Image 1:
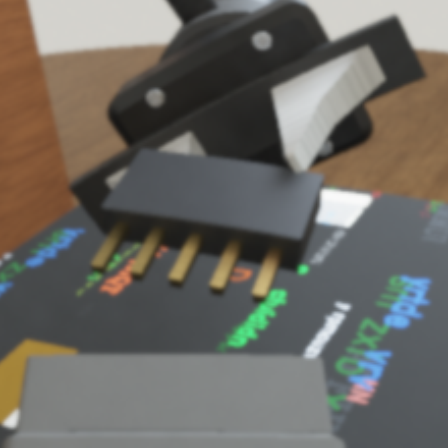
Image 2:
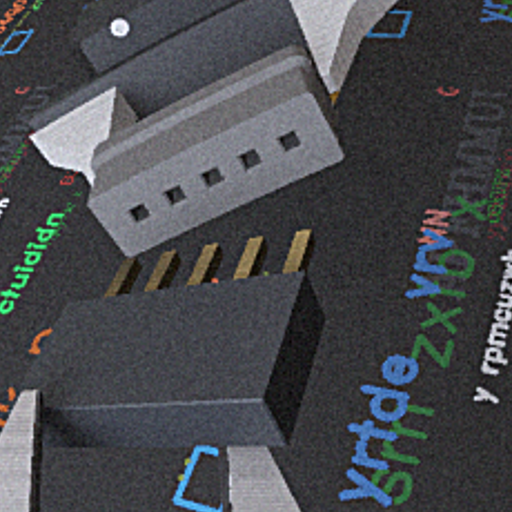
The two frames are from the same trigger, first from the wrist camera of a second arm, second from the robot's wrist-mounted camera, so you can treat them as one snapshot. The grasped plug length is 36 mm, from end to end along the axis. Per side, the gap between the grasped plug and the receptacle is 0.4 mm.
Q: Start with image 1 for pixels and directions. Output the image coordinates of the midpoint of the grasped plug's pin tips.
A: (175, 283)
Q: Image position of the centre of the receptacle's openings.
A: (174, 383)
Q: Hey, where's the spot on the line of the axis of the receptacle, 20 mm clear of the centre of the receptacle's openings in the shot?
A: (174, 297)
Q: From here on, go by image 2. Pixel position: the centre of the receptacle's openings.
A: (213, 178)
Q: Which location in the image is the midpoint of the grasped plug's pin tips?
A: (214, 250)
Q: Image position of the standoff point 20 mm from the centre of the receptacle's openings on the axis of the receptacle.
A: (213, 235)
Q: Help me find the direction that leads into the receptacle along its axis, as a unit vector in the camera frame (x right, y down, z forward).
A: [0.03, -0.72, 0.69]
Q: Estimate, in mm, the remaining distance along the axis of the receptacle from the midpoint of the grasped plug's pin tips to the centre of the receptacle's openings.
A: 24.0 mm
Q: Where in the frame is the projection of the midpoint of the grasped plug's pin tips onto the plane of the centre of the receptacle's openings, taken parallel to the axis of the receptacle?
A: (213, 179)
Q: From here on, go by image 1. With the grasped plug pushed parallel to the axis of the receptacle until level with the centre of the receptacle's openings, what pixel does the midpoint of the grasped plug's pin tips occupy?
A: (174, 384)
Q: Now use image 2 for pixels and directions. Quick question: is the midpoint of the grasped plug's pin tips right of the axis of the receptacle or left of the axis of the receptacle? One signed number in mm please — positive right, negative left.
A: 0.1
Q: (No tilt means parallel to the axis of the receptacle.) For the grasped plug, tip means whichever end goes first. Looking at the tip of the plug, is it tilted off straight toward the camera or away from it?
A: Toward
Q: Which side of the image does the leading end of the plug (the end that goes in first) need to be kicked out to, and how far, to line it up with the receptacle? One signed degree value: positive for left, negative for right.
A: 17°
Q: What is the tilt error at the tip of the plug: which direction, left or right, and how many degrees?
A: Right, 17°
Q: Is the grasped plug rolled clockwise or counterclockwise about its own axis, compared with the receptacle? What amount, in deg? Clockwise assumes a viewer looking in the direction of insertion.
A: Clockwise, 5°
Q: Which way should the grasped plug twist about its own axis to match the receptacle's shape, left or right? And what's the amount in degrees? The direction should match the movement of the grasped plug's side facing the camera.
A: Left, 5°
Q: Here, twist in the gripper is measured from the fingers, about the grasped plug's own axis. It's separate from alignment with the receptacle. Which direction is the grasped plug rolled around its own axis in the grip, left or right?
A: Left
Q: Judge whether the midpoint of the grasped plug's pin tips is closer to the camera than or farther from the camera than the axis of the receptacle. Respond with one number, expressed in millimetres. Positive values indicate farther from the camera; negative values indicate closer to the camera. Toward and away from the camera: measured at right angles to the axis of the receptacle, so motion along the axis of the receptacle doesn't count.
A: 0.3
